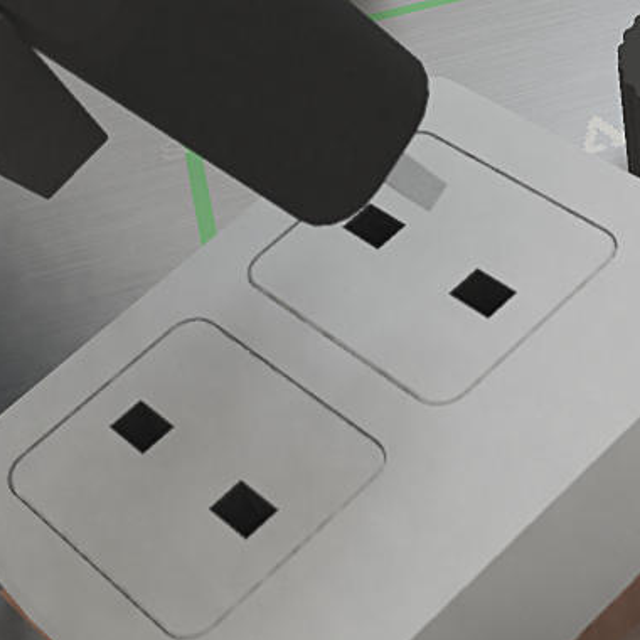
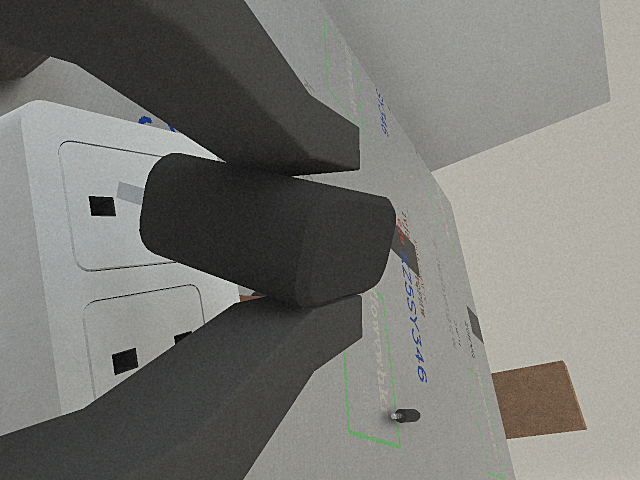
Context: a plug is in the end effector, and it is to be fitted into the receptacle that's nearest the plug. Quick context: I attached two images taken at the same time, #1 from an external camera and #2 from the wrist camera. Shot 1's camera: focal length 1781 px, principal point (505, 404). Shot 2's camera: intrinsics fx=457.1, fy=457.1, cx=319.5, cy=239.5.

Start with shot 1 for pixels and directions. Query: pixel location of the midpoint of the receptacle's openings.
(426, 258)
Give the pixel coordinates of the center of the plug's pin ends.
(370, 157)
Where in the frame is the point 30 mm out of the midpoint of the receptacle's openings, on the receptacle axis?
(360, 91)
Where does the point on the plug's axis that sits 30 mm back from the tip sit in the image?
(220, 47)
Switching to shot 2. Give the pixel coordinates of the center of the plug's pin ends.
(161, 193)
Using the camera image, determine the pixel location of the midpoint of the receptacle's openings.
(135, 207)
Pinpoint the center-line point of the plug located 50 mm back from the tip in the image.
(323, 239)
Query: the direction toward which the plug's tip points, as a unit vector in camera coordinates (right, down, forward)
[-0.86, -0.24, 0.45]
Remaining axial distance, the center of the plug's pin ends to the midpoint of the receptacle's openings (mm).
15.9 mm
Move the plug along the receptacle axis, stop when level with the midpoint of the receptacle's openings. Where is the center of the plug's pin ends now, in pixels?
(120, 205)
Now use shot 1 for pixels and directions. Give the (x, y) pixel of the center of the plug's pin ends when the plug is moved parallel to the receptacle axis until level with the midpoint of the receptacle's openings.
(404, 241)
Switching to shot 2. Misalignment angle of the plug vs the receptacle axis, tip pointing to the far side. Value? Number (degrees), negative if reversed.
8
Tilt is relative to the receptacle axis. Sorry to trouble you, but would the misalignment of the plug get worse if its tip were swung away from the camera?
Yes
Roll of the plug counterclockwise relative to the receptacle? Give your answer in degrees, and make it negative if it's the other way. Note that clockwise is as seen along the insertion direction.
-1
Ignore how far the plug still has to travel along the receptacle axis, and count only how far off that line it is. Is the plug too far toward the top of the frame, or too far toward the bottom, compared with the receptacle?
Too far toward the top
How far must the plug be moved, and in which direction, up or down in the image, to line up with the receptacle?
1.7 mm down
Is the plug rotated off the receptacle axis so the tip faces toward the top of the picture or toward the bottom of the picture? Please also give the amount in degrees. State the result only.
Up, 23°
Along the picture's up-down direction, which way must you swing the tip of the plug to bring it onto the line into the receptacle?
Downward
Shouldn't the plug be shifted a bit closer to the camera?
No
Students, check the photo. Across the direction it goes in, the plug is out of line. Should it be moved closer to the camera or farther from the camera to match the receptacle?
Farther
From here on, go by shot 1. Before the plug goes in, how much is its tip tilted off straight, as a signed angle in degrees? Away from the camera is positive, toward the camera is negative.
+10°
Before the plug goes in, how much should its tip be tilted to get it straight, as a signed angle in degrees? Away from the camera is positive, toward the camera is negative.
-10°
